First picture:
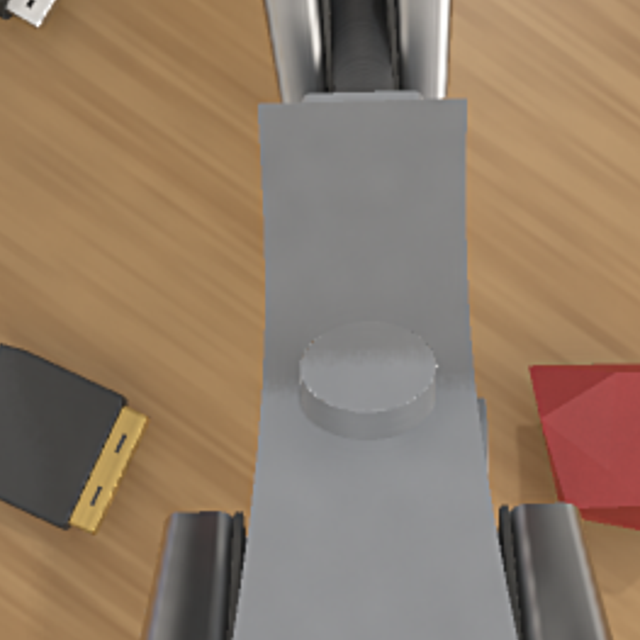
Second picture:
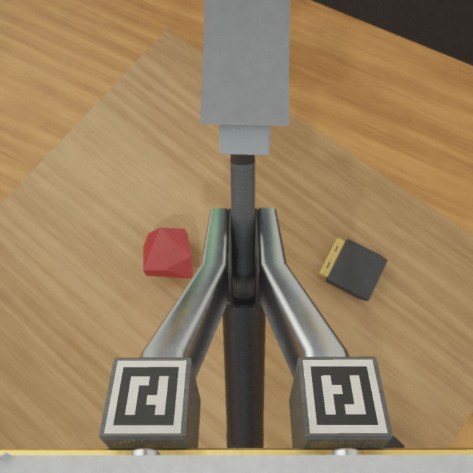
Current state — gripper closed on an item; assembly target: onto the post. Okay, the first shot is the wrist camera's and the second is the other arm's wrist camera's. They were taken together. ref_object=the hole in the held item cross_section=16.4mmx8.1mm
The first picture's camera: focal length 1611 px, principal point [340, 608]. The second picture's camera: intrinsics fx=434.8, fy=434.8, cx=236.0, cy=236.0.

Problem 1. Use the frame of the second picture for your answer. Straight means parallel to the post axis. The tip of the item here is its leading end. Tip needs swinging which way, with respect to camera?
Away from the camera.
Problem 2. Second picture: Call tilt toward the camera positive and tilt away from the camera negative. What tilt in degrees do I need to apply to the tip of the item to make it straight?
-2.2°
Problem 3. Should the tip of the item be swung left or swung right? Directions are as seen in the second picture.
It should be swung right.
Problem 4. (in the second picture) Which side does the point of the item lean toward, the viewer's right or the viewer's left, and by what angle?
The viewer's left, 1.6°
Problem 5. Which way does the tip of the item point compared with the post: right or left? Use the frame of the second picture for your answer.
Left
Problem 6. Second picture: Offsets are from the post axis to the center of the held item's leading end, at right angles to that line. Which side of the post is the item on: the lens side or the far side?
the lens side
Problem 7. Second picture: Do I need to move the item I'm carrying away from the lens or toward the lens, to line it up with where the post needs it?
I need to move it away from the lens.
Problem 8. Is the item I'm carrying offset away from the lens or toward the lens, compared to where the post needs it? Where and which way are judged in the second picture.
It's offset toward the lens.
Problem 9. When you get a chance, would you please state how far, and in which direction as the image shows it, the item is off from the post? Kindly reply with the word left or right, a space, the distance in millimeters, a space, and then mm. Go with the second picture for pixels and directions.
right 0.7 mm
